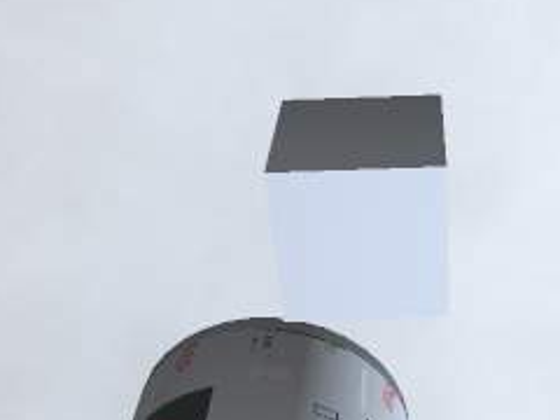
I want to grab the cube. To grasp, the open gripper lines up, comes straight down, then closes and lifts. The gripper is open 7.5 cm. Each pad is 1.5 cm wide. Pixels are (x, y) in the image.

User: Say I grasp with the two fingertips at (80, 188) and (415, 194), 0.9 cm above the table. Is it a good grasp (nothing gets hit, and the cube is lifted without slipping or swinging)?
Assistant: No.
